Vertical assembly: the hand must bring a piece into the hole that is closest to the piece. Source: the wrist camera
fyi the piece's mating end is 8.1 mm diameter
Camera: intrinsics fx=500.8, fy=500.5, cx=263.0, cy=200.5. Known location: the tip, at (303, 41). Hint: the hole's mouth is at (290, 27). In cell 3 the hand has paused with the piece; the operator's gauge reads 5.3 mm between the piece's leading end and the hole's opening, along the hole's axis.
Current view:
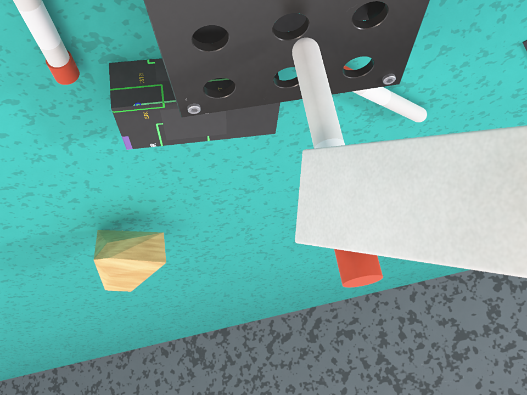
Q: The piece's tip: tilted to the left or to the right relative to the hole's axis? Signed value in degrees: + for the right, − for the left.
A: 0
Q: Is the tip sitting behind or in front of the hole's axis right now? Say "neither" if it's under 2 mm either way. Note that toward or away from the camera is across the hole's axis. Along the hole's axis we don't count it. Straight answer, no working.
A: neither
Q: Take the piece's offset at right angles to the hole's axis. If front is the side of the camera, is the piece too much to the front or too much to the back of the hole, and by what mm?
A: Too much to the back, 1 mm.
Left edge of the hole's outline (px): (273, 32)
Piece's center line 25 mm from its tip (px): (320, 111)
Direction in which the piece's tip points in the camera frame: [-0.16, -0.90, 0.40]
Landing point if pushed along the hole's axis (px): (299, 27)
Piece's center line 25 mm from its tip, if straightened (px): (320, 111)
